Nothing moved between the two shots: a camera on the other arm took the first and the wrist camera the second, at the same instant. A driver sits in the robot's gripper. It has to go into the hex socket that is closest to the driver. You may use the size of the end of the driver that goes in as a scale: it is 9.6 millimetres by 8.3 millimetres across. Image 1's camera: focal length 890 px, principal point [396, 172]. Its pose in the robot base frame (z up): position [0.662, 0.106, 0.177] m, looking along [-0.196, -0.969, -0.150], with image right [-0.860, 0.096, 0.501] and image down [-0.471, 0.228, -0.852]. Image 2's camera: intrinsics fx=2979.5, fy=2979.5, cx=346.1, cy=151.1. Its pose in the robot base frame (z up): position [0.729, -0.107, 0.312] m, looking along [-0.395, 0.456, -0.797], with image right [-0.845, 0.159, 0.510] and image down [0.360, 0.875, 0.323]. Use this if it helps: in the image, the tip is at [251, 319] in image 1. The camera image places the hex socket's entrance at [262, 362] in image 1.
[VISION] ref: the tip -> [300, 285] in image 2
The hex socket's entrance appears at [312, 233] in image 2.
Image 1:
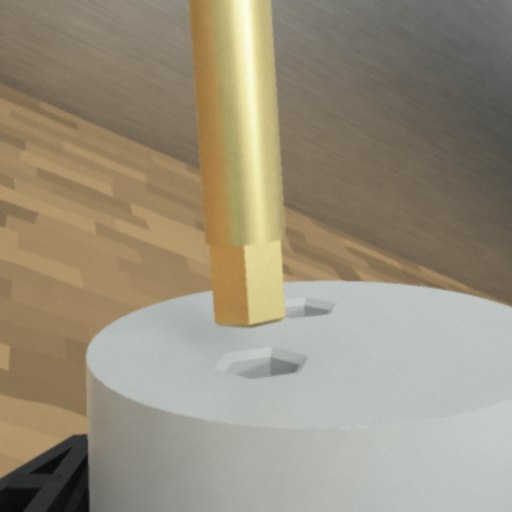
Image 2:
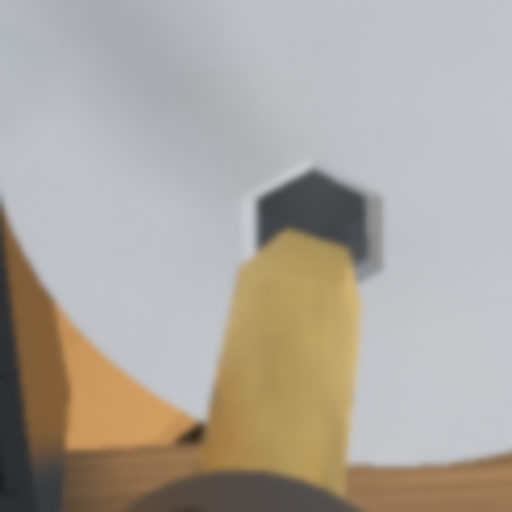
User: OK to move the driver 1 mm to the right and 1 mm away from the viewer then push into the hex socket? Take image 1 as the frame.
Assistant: No. Tilt the driver's tail end 4° to the right and 2° toward the viewer, pivoting on its tip. Twist it 12° clockwise, as seen from its tail end. Then make that move, and push it straight in.
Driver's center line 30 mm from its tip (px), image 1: [234, 74]
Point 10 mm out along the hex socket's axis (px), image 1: [262, 284]
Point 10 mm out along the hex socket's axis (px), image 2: [314, 286]
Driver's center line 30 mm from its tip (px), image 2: [273, 457]
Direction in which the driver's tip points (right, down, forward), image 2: [0.04, -0.33, 0.94]
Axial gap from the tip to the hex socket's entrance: 6 mm
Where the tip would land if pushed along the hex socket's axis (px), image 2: [299, 254]
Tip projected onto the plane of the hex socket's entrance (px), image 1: [251, 366]

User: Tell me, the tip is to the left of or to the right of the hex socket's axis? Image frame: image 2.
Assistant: Left

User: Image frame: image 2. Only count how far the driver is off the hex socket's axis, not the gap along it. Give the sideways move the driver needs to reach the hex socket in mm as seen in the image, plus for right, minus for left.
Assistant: +1 mm
